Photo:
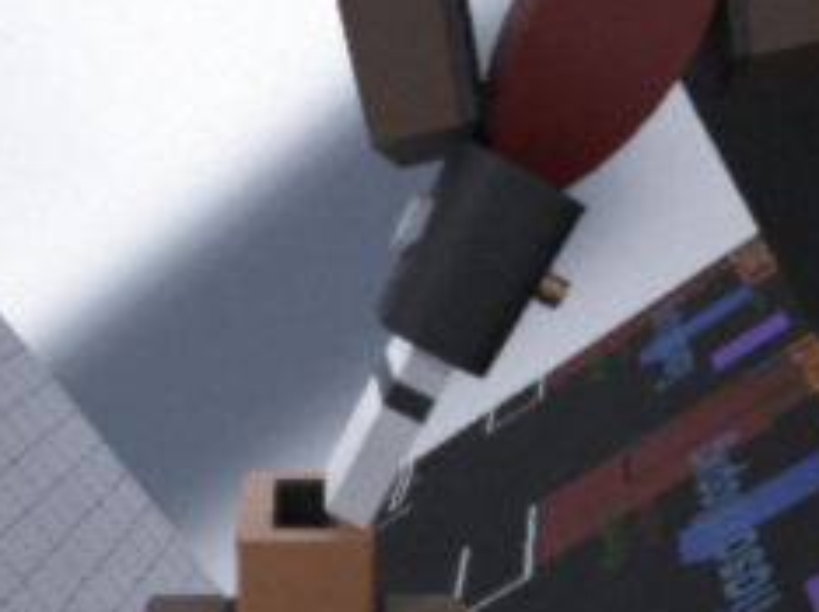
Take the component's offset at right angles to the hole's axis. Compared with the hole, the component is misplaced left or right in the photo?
Right

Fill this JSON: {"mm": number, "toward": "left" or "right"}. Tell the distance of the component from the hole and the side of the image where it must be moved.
{"mm": 3.6, "toward": "left"}

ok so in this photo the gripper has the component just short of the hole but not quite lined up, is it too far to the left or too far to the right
too far to the right

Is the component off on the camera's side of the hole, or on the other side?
the camera's side

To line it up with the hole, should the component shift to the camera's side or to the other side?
the other side

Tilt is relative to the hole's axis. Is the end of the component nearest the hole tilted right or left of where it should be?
left

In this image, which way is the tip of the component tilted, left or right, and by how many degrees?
Left, 27 degrees
